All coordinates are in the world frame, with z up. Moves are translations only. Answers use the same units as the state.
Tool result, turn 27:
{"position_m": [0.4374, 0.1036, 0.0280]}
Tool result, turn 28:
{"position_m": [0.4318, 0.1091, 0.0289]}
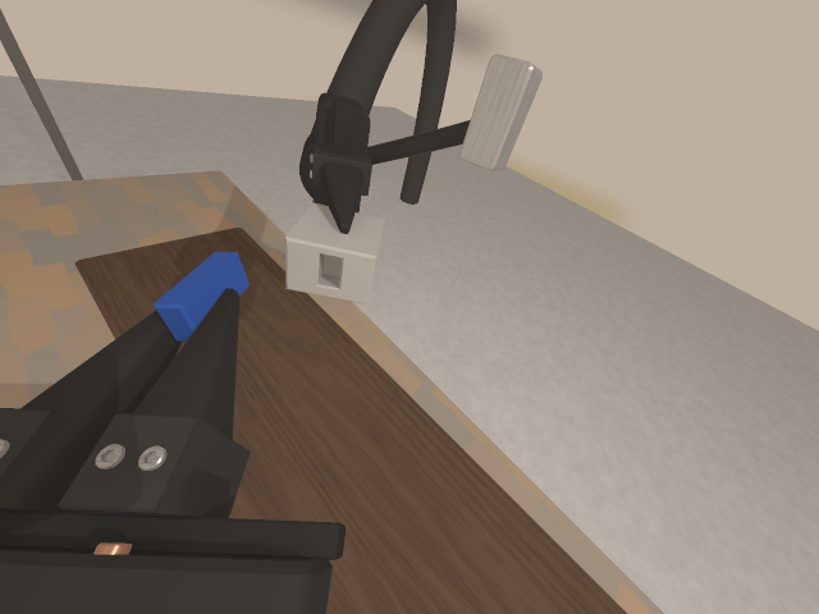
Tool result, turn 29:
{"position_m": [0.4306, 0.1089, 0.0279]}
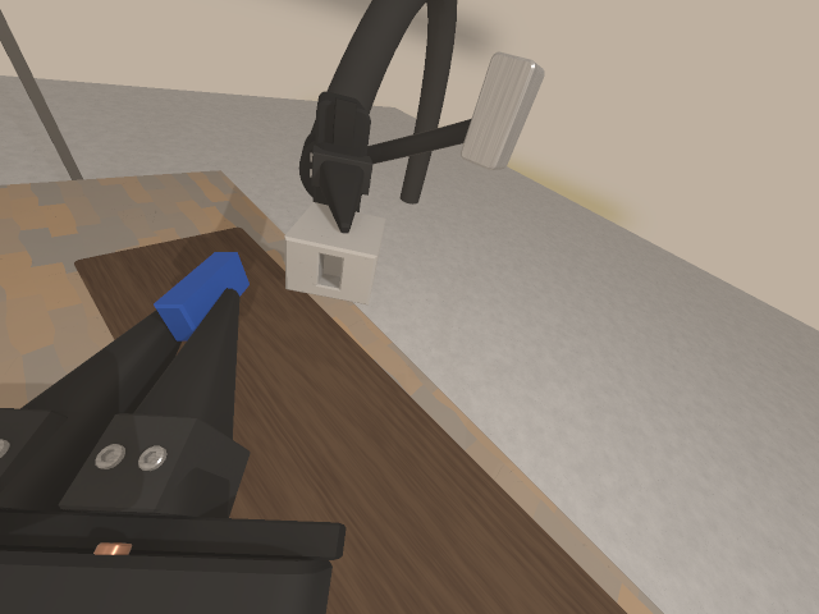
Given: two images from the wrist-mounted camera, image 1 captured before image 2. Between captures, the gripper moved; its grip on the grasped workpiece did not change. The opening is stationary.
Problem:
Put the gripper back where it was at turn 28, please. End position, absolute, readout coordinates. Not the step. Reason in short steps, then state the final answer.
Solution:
Now at [0.4306, 0.1089, 0.0279]
Move by [0.0012, 0.0002, 0.0010]
x: 0.4306 + 0.0012 = 0.4318
y: 0.1089 + 0.0002 = 0.1091
z: 0.0279 + 0.0010 = 0.0289
Answer: [0.4318, 0.1091, 0.0289]
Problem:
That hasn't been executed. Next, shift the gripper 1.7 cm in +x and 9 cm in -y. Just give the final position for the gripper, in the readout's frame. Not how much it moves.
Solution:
[0.4476, 0.0189, 0.0279]
